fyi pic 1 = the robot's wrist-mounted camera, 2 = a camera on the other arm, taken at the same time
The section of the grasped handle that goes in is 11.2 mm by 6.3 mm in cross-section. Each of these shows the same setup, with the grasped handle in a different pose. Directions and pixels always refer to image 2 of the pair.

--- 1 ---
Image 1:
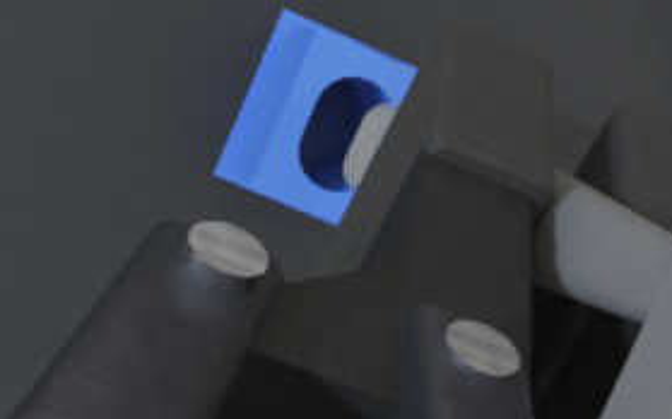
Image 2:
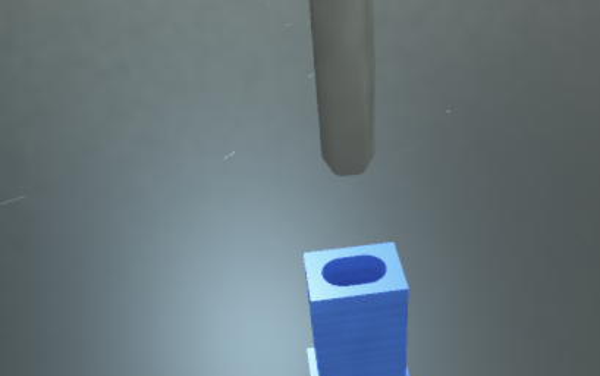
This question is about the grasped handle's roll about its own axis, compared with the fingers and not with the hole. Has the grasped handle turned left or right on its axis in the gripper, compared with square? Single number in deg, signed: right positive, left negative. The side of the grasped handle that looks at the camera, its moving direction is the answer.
-2
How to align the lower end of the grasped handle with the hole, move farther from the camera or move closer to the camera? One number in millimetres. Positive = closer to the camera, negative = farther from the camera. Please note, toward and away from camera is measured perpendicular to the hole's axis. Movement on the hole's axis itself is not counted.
0.0
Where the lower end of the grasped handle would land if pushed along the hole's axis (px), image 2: (354, 270)

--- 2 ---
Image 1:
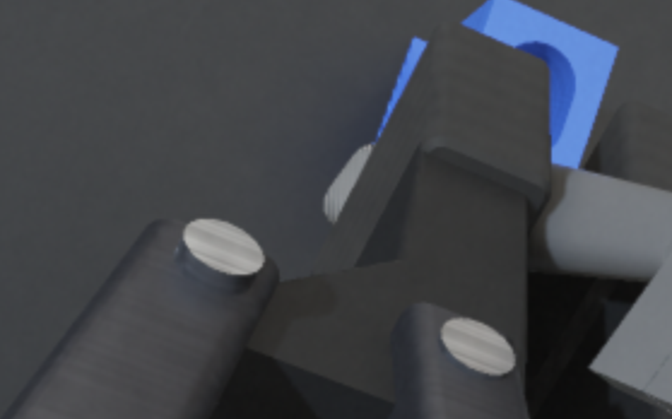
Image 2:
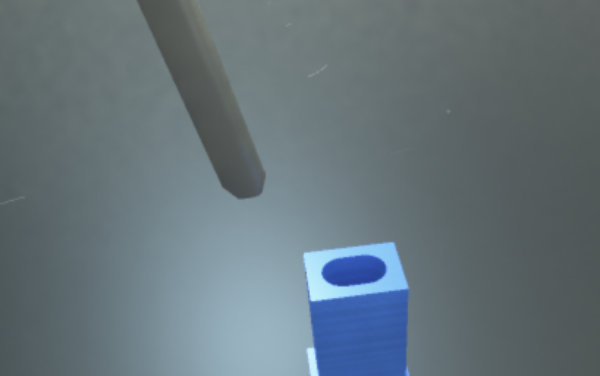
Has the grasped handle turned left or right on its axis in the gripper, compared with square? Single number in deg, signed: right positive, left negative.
-15
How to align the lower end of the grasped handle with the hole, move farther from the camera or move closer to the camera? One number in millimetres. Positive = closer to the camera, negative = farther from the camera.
18.6
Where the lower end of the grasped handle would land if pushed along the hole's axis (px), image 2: (256, 233)

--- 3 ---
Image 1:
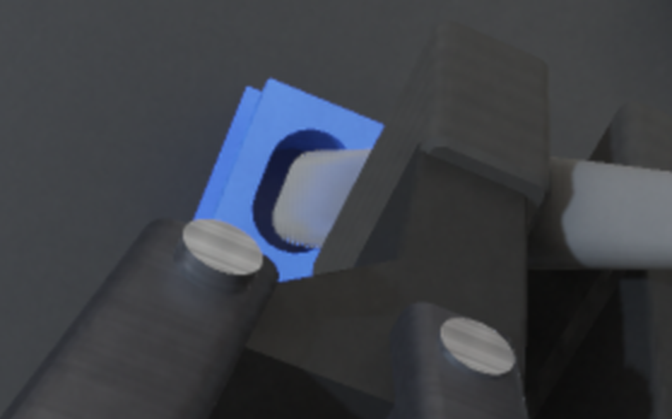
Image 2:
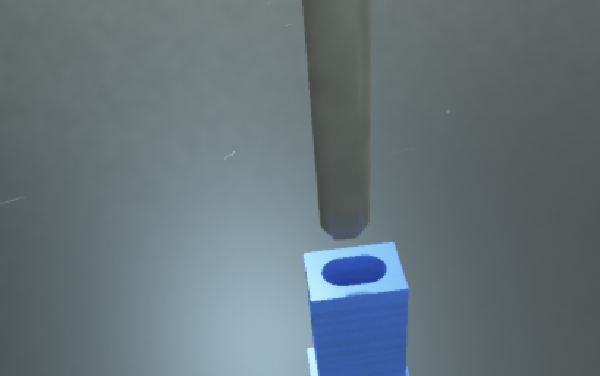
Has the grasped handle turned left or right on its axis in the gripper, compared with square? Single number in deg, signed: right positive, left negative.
0
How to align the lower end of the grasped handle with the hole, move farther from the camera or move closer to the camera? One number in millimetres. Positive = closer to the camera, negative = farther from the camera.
0.4
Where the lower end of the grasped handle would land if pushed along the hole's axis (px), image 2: (347, 269)

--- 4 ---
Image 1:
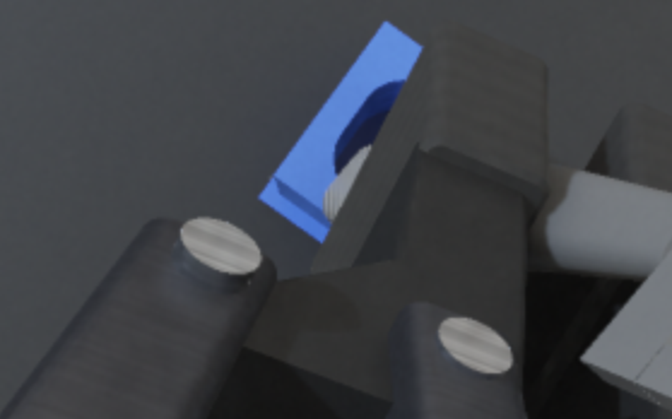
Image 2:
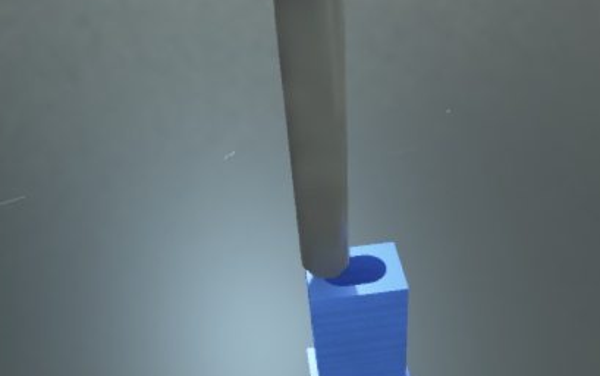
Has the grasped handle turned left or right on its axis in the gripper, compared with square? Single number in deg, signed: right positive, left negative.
-19
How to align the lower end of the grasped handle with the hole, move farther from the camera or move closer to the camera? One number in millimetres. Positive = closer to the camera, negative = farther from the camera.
-0.6
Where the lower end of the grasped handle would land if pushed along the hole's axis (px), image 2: (326, 273)

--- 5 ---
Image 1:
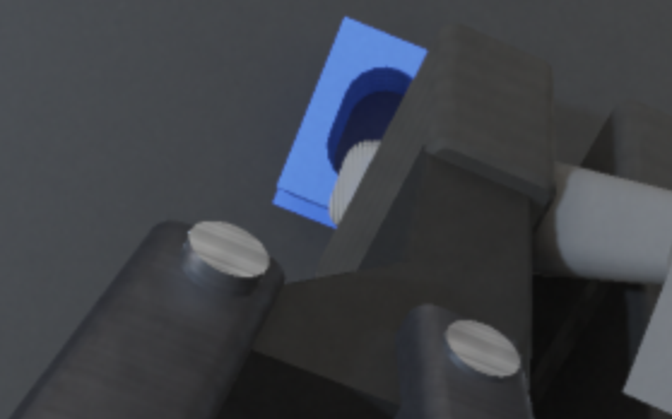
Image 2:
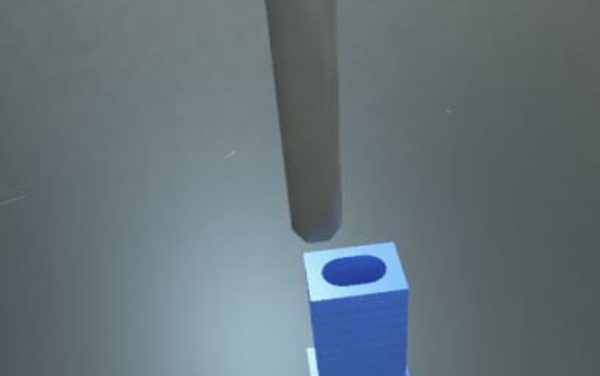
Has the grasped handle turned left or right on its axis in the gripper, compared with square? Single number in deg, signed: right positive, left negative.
1
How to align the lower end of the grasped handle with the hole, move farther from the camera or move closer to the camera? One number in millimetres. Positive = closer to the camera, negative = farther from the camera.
-1.4
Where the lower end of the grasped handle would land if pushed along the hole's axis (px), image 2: (321, 276)
